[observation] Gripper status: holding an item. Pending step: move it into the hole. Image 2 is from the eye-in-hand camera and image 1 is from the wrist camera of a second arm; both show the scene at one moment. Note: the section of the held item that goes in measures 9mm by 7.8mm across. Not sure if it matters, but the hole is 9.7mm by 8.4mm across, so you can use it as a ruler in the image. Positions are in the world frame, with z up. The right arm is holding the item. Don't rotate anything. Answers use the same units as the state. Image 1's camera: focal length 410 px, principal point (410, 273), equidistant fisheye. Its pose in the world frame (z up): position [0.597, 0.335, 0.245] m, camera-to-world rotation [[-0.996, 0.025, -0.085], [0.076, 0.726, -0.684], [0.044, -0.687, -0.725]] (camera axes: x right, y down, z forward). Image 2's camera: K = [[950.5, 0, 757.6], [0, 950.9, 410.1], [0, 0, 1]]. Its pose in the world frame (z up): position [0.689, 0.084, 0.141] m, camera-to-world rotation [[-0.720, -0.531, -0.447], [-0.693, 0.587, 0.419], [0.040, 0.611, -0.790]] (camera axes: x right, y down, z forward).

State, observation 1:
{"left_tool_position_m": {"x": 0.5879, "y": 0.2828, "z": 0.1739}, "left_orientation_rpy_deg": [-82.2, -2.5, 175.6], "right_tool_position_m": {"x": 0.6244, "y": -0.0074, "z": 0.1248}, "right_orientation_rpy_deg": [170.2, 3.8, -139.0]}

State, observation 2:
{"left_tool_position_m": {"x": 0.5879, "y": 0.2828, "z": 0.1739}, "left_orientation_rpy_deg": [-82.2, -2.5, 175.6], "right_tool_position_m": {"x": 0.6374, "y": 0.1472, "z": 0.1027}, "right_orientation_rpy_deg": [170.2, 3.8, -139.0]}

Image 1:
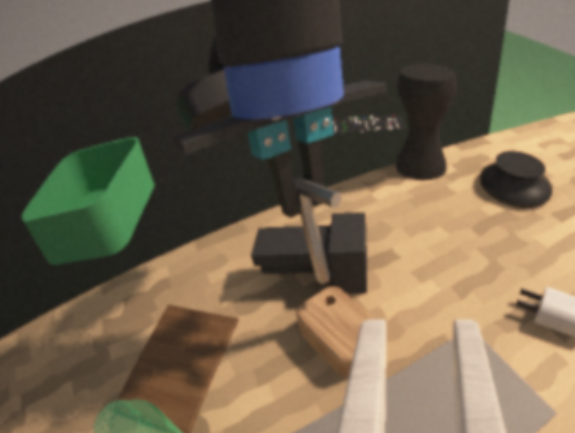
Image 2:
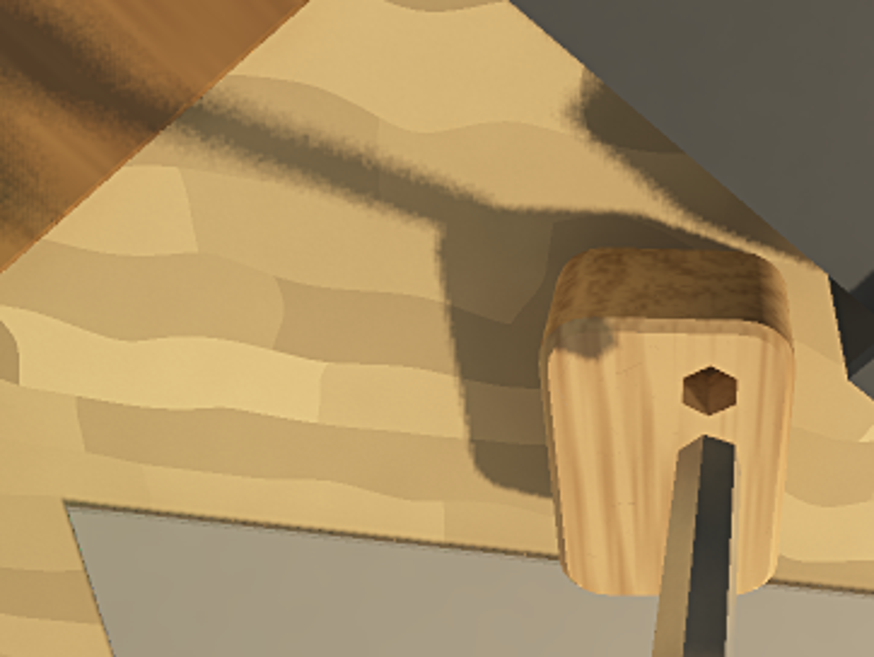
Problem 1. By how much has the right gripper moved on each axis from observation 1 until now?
{"x": 0.0130, "y": 0.1546, "z": -0.0221}
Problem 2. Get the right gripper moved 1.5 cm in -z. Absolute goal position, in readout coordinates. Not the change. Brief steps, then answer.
Now at {"x": 0.6374, "y": 0.1472, "z": 0.1027}
Move by {"x": 0.0000, "y": 0.0000, "z": -0.0150}
x: 0.6374 + 0.0000 = 0.6374
y: 0.1472 + 0.0000 = 0.1472
z: 0.1027 - 0.0150 = 0.0877
So: {"x": 0.6374, "y": 0.1472, "z": 0.0877}
